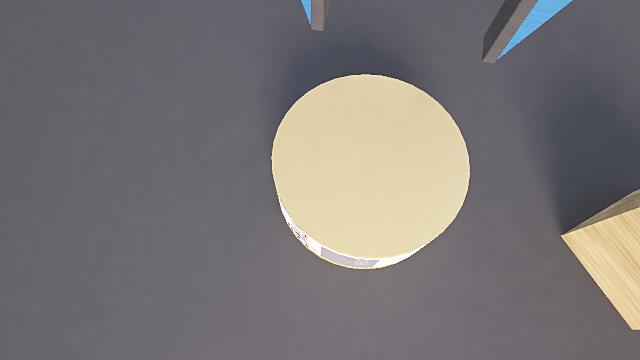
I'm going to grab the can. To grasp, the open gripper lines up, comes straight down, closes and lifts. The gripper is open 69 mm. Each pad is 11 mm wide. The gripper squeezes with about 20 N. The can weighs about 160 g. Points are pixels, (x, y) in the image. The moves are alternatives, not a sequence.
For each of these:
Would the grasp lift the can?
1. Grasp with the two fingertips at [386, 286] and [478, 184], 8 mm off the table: No
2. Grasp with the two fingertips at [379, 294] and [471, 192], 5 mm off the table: No
